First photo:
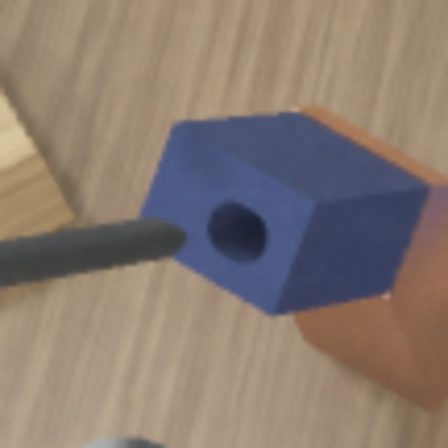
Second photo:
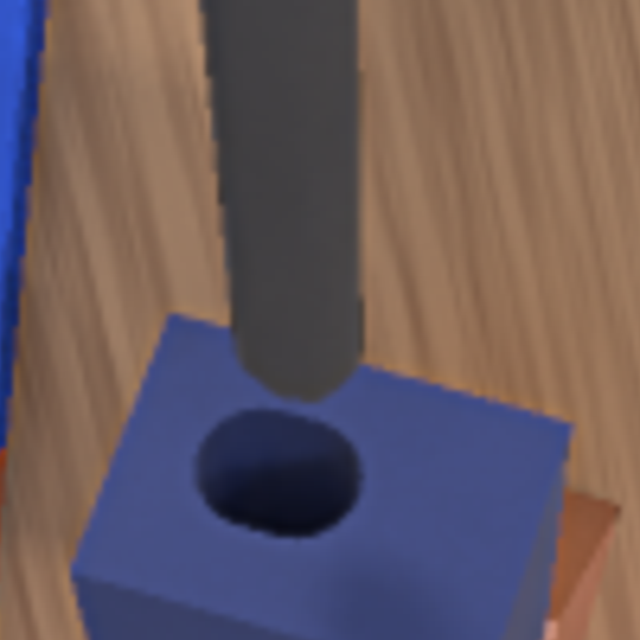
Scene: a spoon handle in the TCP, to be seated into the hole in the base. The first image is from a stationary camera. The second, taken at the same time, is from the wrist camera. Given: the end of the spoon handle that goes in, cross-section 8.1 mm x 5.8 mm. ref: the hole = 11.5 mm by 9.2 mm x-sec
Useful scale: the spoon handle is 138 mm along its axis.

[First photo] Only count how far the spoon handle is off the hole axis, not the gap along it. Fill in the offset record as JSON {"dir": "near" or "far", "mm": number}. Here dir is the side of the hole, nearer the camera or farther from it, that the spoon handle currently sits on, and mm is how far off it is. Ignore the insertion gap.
{"dir": "far", "mm": 2}
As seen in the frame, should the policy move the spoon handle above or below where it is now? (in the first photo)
Below
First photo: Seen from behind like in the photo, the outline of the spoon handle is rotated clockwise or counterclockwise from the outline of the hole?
counterclockwise
